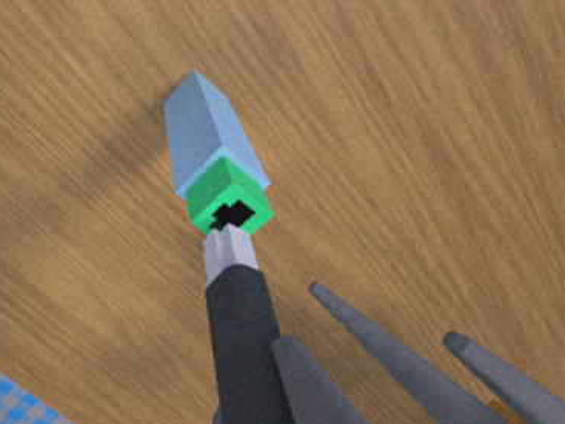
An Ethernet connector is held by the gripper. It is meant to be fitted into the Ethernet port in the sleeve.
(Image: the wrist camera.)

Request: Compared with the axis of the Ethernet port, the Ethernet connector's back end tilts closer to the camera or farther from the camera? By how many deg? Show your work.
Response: Tip at [225, 242]
30 mm back along its center line: [244, 337]
If it were straight, that would be at [248, 326]
The difference has a component of 11.1 px farther from the camera
At about 3.37 px/mm, that's 11.1 / 3.37 = 3.3 mm
Its back end leans asin(3.3 / 30) = 6° that way, so its tip points closer to the camera
Answer: Farther, 6°
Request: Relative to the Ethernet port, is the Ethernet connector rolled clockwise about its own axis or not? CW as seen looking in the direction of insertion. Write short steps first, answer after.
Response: Across its tip, its midline runs from [211, 236] to [239, 247]
Matched to the Ethernet port, that would run from [213, 234] to [236, 249]
So it's rolled about 12° counterclockwise
Answer: No
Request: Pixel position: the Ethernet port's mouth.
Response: [232, 219]
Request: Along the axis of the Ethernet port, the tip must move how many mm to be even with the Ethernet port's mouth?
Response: 7.3 mm
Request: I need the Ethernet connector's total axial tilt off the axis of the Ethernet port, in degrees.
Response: 7°
